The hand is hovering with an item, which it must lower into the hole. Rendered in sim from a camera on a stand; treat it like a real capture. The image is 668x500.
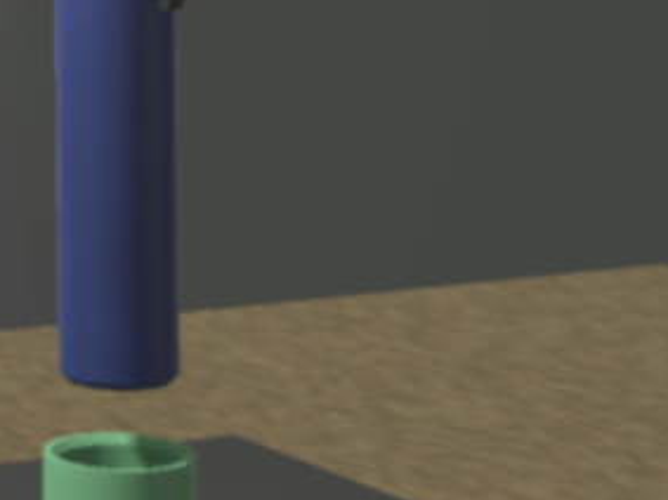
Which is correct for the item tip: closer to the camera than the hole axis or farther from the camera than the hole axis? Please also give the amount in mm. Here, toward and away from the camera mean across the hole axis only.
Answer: Hard to tell from this view: probably between 8.0 mm closer and 2.0 mm farther. A closer look or another angle would help.
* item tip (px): (119, 379)
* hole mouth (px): (119, 451)
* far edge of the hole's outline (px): (119, 436)
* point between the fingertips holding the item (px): (117, 5)
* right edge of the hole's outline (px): (181, 453)
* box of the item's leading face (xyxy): [67, 368, 171, 391]
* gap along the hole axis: 18.2 mm
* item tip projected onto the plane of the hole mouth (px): (119, 451)
